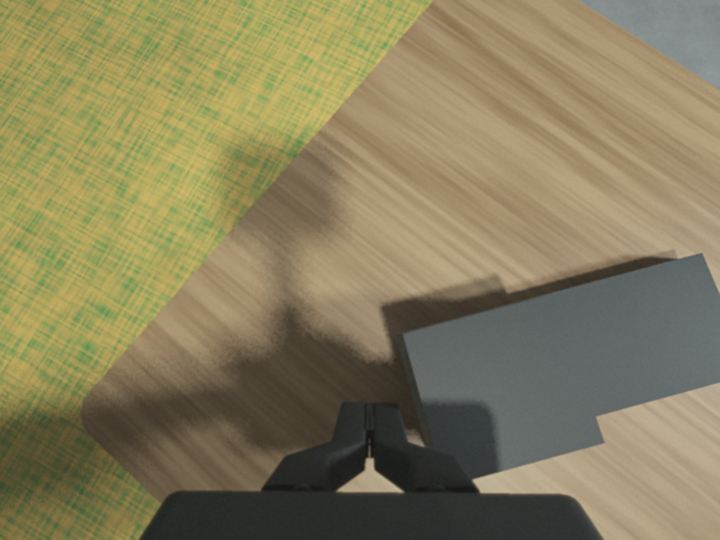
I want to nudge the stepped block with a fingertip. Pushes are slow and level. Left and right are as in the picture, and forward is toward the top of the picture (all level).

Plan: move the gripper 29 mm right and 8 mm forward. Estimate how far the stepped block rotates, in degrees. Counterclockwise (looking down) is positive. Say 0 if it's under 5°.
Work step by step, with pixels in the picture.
The push goes from [369, 416] to [444, 395].
In the picture, it goes mostly right.
The center of mass is at [532, 365]. Projected to the push's height, it's at [548, 368].
The push's line passes through the center of mass.
Pushing right, through the center of mass, slides it with almost no turn.
Answer: 0
